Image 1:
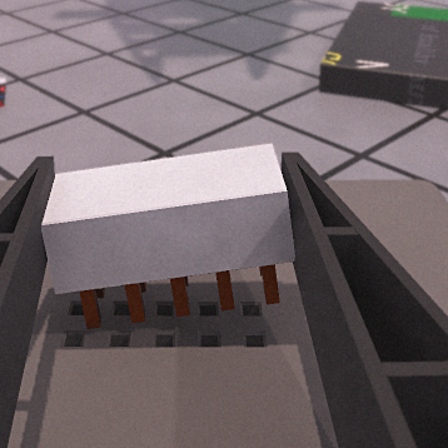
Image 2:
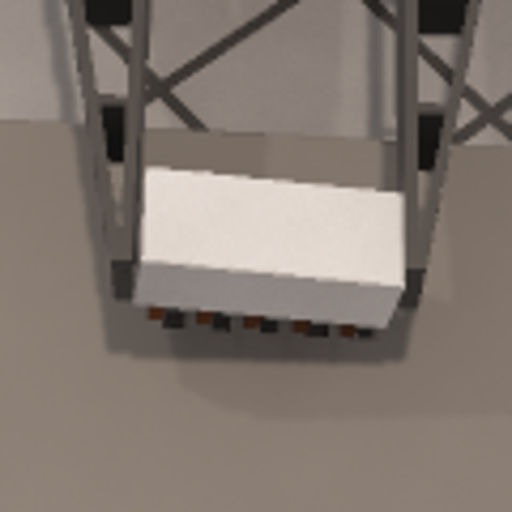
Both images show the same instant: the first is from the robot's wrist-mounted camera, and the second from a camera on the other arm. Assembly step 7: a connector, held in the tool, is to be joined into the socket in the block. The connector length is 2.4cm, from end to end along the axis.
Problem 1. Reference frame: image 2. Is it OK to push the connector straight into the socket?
Not yet. Swing the connector's top 7.8 degrees left, pivoting on its lower end. Shift the connector 0.3 cm right and 0.2 cm away from the camera. Then push it straight in.
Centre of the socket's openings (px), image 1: (164, 323)
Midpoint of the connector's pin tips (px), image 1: (182, 296)
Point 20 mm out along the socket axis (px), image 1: (162, 225)
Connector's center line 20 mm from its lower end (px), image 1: (166, 200)
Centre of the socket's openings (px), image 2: (270, 303)
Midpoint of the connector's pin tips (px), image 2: (251, 301)
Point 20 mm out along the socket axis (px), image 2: (274, 239)
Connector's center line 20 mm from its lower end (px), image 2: (271, 238)
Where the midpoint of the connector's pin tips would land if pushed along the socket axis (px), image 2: (250, 313)
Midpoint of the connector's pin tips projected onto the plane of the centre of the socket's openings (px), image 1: (182, 315)
